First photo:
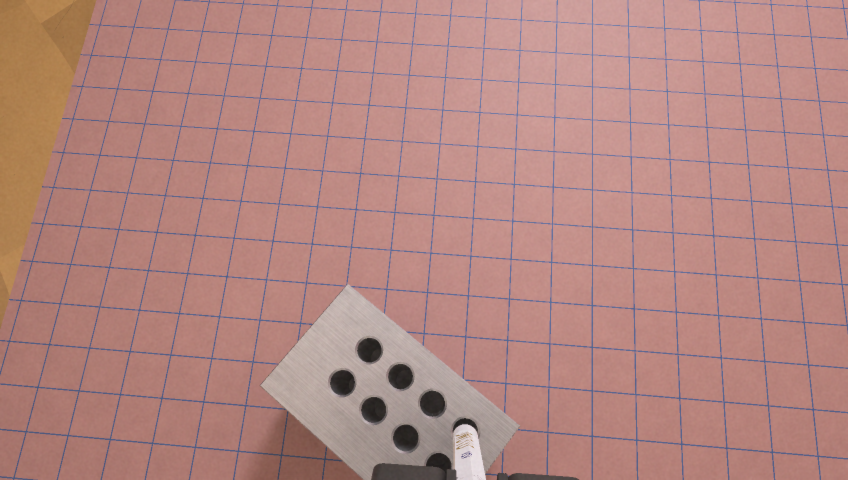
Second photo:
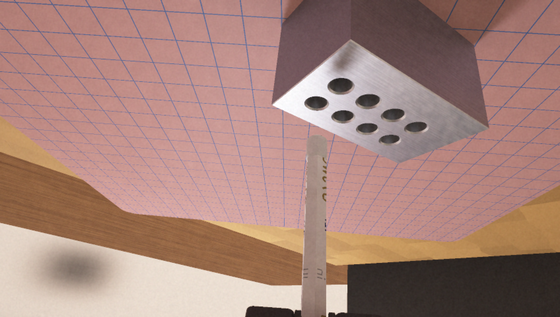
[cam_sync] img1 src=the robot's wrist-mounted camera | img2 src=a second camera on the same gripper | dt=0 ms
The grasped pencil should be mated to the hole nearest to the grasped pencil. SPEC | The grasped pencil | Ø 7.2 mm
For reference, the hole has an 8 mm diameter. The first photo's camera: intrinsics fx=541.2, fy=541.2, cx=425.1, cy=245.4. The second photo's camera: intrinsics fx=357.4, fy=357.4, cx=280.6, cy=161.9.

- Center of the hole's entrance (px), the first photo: [465, 431]
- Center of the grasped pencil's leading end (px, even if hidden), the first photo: [465, 436]
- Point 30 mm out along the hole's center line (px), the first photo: [471, 438]
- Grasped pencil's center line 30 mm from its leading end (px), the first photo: [467, 465]
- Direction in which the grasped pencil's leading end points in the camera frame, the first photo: [0.05, 0.13, 0.99]
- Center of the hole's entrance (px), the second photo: [316, 103]
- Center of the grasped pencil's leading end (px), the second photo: [316, 139]
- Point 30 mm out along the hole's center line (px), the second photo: [311, 177]
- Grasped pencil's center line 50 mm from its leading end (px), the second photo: [313, 283]
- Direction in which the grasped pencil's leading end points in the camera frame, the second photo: [0.07, -0.82, 0.56]
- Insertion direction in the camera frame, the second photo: [0.10, -0.90, 0.43]
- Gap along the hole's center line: 15.5 mm
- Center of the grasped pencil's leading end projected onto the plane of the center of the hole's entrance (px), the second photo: [319, 103]
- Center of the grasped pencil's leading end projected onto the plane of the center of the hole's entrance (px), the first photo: [462, 433]

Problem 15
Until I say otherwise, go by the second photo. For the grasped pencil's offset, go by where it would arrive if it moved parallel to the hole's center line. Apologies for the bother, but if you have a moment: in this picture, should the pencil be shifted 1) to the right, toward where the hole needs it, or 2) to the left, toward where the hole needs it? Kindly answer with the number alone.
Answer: 2

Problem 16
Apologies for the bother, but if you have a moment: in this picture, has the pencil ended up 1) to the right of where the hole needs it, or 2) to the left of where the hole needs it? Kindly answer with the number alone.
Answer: 1

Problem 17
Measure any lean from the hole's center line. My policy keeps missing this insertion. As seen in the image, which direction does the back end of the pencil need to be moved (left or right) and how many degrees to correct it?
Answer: Left, 2 degrees

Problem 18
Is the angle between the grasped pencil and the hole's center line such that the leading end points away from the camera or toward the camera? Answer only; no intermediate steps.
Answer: Away

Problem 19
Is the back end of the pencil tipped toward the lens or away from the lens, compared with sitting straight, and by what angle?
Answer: Toward the lens, 8°

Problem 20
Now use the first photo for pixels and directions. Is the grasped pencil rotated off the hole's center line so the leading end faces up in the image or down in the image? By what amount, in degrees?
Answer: Up, 8 degrees
